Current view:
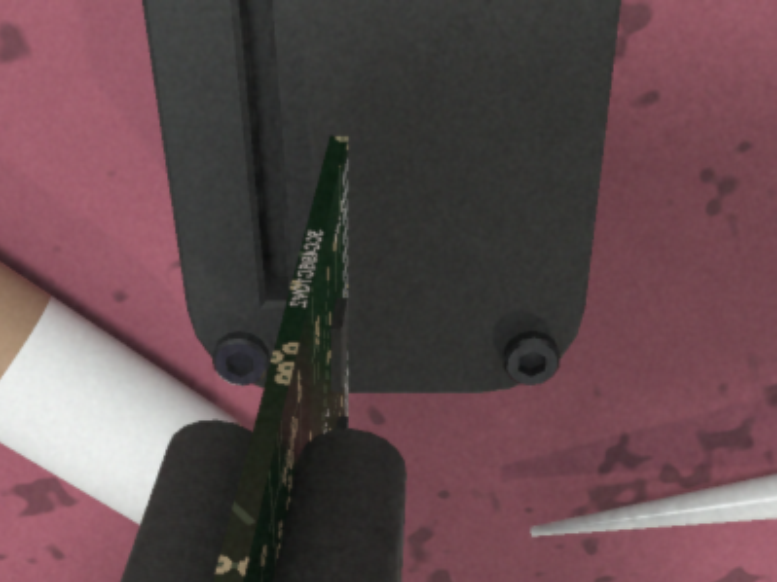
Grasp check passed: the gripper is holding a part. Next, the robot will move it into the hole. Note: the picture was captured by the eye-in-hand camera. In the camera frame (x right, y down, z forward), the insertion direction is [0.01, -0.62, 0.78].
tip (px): (340, 303)
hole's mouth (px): (262, 132)
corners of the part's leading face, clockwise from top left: (330, 134), (347, 135), (348, 438), (334, 437)
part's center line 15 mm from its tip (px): (323, 392)
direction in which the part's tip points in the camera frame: [0.07, -0.67, 0.74]
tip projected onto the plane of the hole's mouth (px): (341, 287)
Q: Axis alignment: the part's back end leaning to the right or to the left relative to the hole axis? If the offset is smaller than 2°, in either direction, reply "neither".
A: left
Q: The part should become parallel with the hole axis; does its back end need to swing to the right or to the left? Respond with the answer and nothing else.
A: right
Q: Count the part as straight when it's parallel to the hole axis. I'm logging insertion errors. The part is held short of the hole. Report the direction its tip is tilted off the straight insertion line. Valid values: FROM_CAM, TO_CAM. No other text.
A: TO_CAM
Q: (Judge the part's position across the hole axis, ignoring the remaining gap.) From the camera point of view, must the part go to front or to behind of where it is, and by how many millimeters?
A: To front, 14.9 mm
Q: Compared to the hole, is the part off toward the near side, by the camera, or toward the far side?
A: Toward the far side, 14.9 mm.
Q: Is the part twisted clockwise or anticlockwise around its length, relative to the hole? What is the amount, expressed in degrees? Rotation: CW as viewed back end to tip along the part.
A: 2° clockwise
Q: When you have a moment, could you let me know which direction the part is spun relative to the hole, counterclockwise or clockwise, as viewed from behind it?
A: Clockwise
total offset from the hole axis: 18.2 mm
